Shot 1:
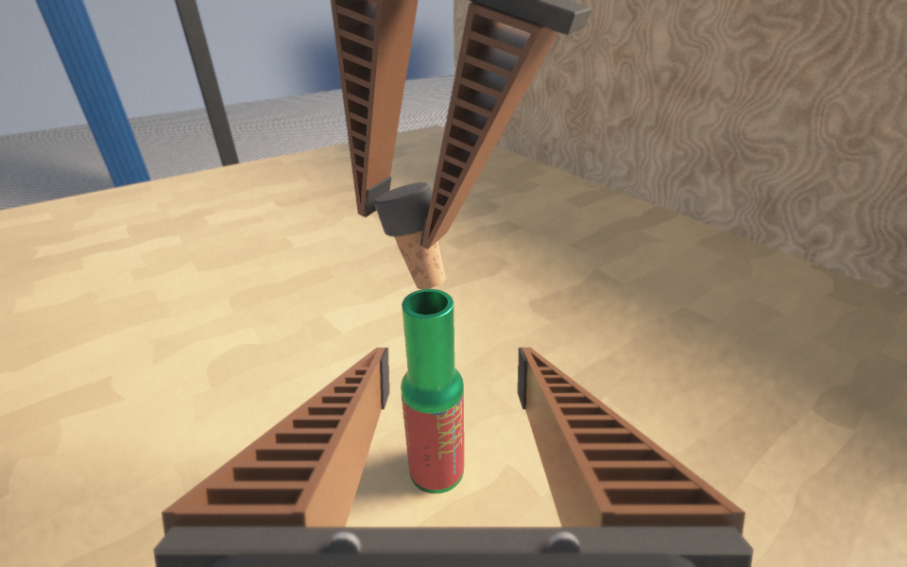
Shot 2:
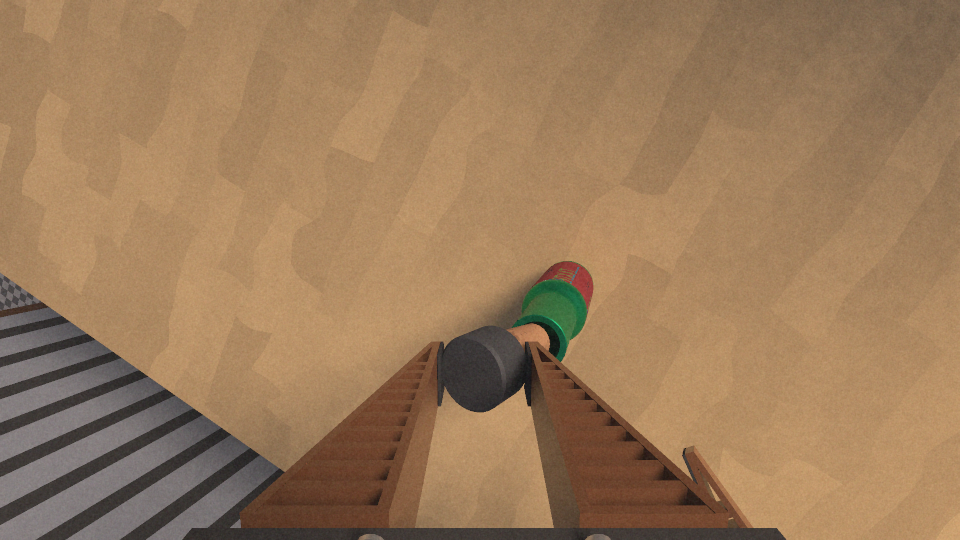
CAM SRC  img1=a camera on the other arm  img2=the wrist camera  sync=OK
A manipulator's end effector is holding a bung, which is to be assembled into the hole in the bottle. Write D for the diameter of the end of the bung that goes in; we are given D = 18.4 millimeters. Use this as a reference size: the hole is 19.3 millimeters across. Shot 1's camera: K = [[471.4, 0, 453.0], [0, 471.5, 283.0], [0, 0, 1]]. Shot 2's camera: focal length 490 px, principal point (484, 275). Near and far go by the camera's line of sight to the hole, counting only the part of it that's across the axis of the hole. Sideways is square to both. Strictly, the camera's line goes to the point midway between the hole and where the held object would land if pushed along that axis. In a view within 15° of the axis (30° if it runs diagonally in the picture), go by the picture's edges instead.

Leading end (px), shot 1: (430, 282)
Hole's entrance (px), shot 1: (427, 302)
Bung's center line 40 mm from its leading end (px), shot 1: (404, 202)
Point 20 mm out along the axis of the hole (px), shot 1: (425, 266)
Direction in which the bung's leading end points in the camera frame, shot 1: [0.27, 0.88, 0.39]
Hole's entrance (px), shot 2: (536, 343)
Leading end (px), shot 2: (533, 341)
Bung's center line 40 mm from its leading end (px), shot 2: (478, 370)
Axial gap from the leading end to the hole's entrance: 9 mm
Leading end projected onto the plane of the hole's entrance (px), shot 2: (537, 334)
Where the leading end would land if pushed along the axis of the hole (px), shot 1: (431, 298)

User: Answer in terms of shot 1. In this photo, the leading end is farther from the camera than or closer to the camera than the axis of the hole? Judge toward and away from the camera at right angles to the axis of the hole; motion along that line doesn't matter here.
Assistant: Farther

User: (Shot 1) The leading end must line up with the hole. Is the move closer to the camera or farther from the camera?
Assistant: Closer

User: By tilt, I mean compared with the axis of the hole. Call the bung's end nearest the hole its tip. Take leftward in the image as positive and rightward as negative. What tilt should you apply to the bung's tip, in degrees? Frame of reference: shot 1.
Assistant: 14.2°

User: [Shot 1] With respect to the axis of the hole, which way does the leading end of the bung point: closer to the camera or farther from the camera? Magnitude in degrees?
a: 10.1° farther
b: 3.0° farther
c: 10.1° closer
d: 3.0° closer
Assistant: c

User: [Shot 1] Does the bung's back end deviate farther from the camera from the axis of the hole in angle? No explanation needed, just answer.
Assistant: Yes

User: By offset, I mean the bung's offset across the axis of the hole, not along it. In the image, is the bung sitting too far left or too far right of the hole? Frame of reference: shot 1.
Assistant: Right

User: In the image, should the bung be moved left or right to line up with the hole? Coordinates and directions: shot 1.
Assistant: Left

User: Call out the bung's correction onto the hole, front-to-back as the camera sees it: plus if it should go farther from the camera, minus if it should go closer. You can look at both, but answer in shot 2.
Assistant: +4 mm

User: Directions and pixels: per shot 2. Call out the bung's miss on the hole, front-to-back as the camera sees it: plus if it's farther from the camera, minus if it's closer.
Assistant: -4 mm
